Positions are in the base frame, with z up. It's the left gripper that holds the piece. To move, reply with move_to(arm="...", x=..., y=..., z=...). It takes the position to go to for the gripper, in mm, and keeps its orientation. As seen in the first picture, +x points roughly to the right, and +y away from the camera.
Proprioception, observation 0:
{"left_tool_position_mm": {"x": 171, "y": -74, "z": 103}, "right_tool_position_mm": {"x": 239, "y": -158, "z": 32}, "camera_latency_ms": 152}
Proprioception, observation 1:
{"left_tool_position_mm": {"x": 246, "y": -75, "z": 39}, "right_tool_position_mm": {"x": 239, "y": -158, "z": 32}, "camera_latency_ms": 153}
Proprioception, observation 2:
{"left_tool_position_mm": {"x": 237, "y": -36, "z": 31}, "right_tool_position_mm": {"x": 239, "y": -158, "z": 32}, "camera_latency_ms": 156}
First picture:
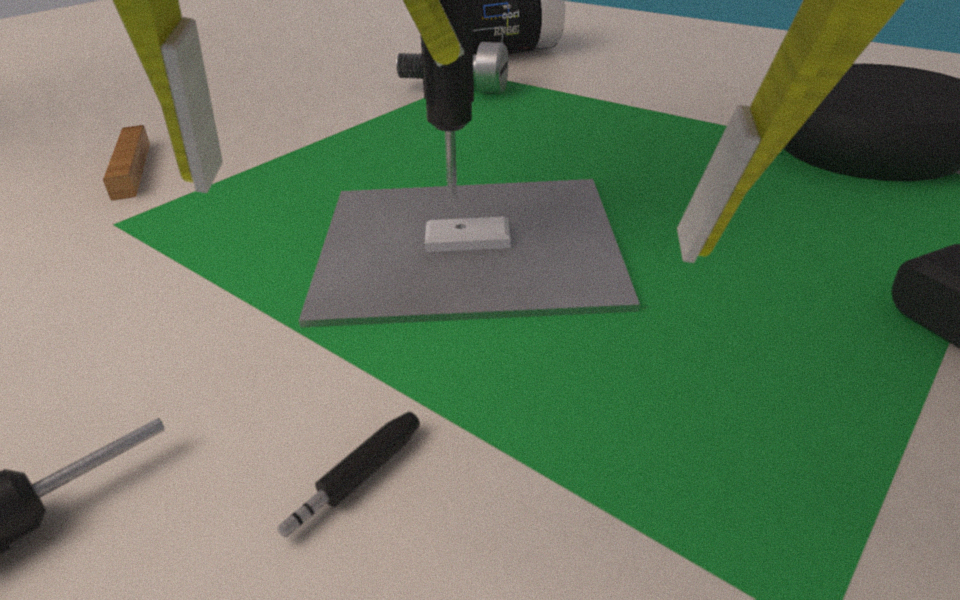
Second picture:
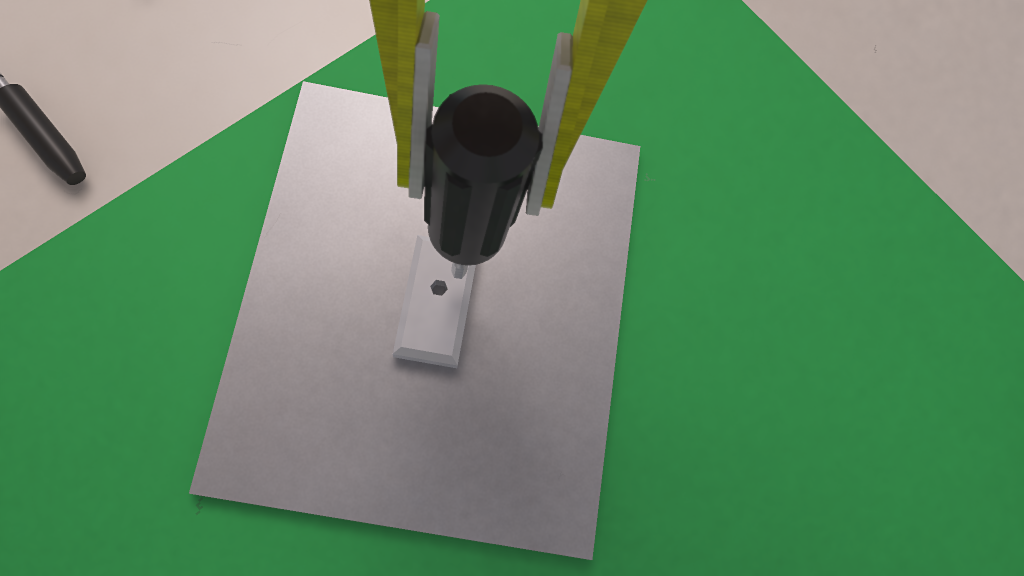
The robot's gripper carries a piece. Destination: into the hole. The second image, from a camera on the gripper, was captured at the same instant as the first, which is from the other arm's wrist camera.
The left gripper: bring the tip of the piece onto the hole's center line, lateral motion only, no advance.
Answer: move_to(arm="left", x=240, y=-40, z=31)
